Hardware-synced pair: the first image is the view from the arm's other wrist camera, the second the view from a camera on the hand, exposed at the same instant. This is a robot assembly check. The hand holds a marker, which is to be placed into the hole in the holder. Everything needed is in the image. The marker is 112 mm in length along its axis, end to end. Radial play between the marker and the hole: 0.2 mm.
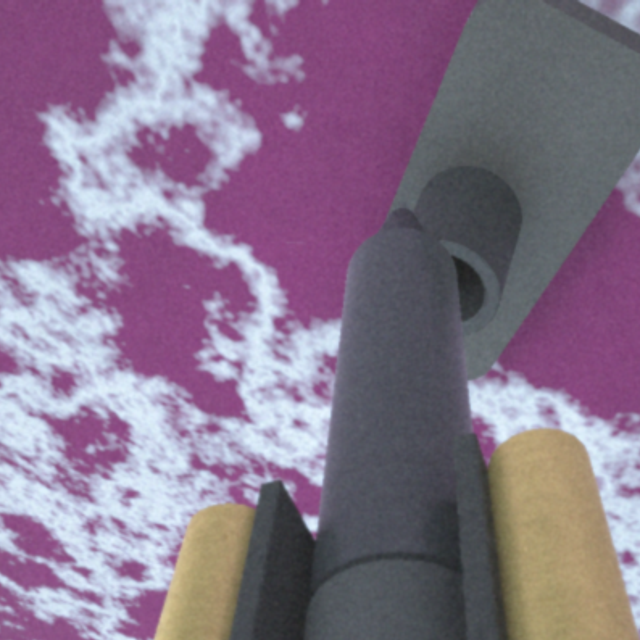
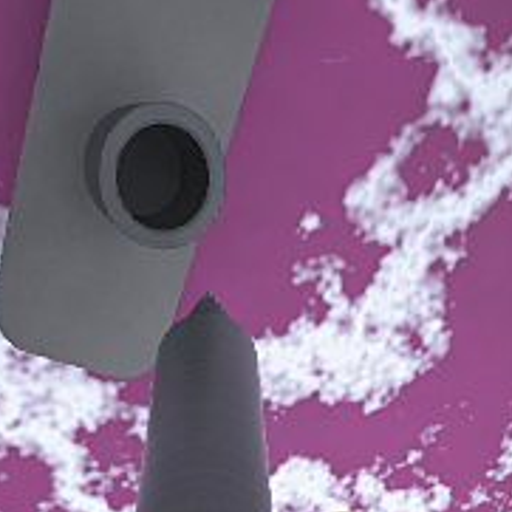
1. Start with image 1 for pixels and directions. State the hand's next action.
Swing the marker's back end 11° to the left and 14° further from the camera, pivoting on its leading end. Shift the marker 14.4 mm to the right and 18.4 mm further from the camera. Then push it straight in.
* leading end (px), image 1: (402, 205)
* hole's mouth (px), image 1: (441, 292)
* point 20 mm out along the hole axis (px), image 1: (420, 352)
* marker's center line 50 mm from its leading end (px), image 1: (401, 341)
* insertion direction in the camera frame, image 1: [0.26, -0.76, 0.59]
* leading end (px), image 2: (208, 295)
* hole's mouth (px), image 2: (164, 179)
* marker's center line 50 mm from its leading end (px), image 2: (206, 416)
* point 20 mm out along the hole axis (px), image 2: (185, 187)
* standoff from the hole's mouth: 3.1 mm
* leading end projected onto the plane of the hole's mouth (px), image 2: (204, 292)
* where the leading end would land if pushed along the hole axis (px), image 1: (406, 196)
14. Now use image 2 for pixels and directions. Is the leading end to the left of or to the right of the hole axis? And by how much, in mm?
right, 8.3 mm
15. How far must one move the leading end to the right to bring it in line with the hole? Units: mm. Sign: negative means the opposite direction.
-8.3
